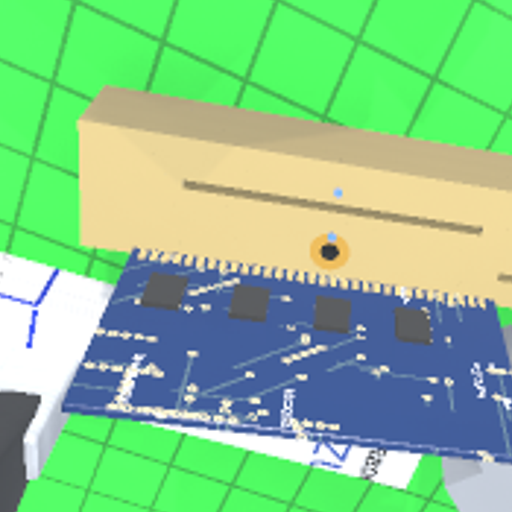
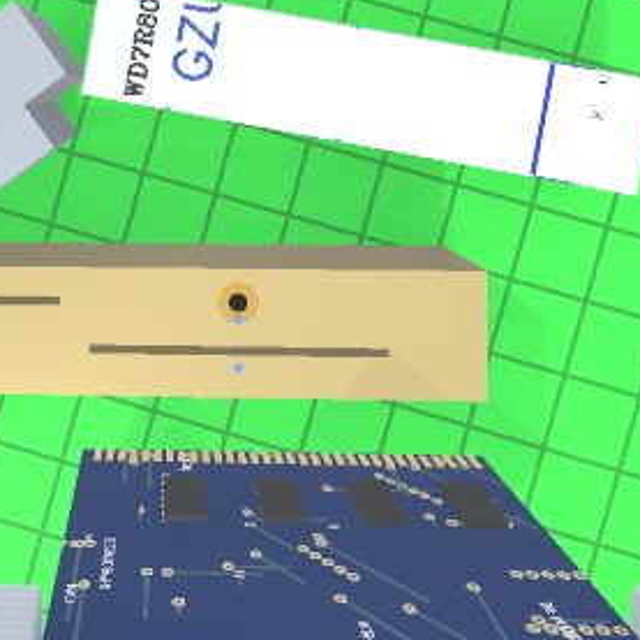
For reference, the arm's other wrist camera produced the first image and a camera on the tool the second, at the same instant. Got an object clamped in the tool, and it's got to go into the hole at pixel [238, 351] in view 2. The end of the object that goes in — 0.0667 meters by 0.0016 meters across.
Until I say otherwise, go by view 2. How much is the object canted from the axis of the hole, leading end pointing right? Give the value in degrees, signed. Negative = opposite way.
0

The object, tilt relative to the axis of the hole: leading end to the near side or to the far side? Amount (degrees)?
0°

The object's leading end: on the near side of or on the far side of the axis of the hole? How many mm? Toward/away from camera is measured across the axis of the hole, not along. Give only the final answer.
3.6 mm to the far side

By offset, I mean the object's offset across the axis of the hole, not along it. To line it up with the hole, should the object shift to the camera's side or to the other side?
the camera's side
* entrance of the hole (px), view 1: [336, 208]
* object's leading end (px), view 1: [319, 277]
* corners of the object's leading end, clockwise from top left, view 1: [140, 247], [488, 298], [486, 305], [140, 255]
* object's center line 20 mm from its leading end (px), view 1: [315, 333]
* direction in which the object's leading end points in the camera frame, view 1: [-0.06, -0.58, 0.81]
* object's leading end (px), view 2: [280, 456]
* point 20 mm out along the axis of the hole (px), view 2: [249, 389]
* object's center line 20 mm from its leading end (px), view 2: [303, 530]
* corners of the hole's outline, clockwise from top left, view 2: [93, 344], [385, 348], [385, 357], [93, 353]
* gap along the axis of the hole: 39.3 mm
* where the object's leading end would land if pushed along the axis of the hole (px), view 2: [250, 364]
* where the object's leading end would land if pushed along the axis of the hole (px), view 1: [325, 194]
